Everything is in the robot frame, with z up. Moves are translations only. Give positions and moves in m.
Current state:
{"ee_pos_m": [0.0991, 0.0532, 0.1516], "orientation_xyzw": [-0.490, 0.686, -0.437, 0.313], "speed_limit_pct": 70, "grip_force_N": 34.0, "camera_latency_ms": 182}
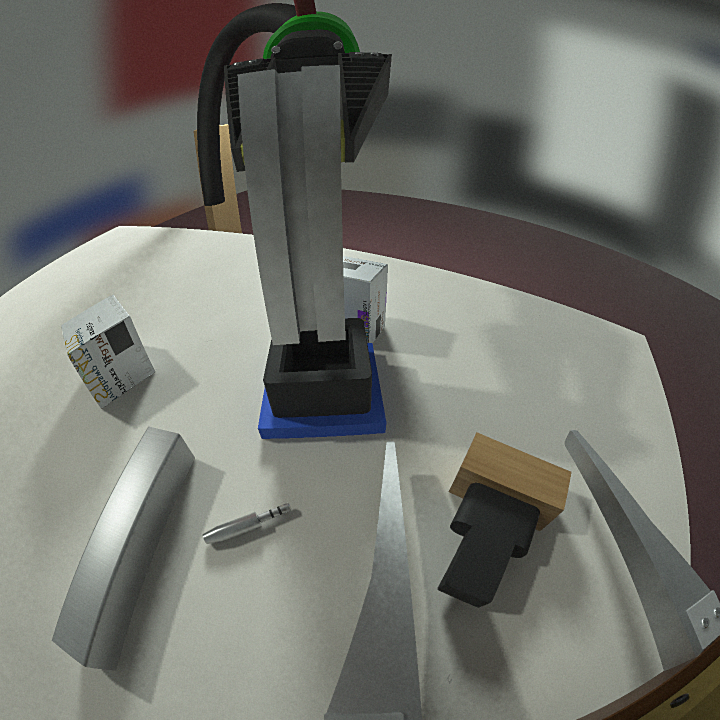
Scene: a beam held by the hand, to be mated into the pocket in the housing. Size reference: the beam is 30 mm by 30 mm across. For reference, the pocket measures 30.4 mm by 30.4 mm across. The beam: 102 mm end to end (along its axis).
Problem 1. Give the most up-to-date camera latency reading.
182 ms
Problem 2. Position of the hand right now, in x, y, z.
[0.0991, 0.0532, 0.1516]
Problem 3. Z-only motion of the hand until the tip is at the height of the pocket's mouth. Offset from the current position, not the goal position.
[0.0000, 0.0000, -0.0142]
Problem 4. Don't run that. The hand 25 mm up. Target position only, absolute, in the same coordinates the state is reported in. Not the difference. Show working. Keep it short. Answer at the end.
Now at [0.0991, 0.0532, 0.1516]
Move by [0.0000, 0.0000, 0.0250]
x: 0.0991 + 0.0000 = 0.0991
y: 0.0532 + 0.0000 = 0.0532
z: 0.1516 + 0.0250 = 0.1766
Answer: [0.0991, 0.0532, 0.1766]
